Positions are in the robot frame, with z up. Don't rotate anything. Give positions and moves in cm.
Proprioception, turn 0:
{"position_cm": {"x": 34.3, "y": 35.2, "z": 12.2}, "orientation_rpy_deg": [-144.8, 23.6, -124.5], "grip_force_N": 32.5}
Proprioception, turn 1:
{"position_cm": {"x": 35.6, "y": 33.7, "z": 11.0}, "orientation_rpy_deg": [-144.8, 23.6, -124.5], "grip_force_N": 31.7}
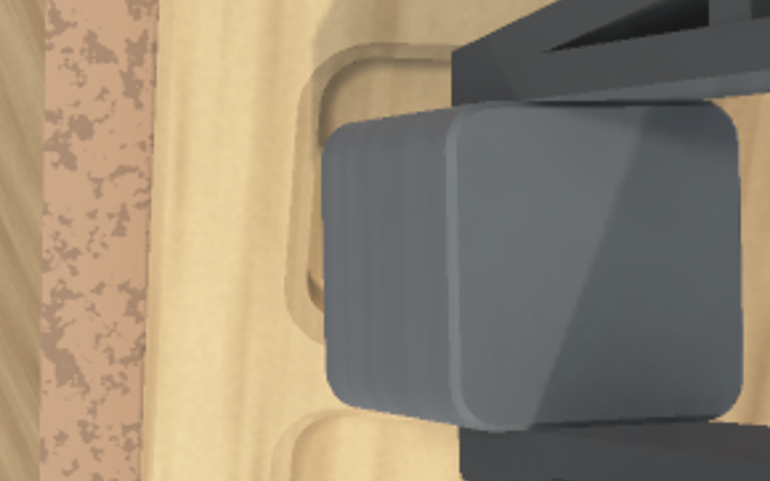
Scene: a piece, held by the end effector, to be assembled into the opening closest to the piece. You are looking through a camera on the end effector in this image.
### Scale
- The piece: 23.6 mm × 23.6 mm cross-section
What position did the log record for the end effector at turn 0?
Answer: {"x": 34.3, "y": 35.2, "z": 12.2}
